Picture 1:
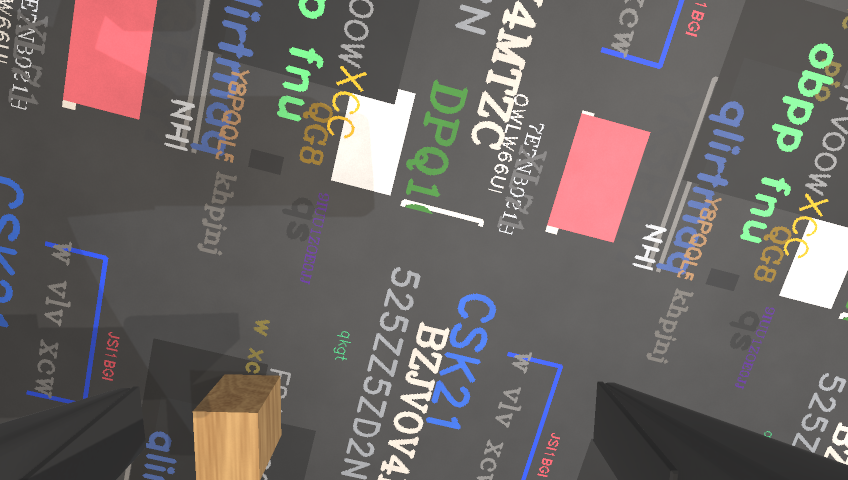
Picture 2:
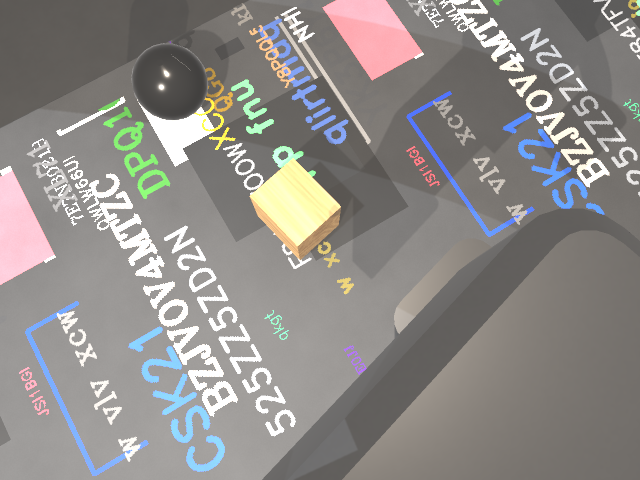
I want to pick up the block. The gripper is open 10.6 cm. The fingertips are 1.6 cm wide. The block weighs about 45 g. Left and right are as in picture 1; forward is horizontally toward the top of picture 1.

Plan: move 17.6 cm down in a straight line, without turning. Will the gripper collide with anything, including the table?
No.
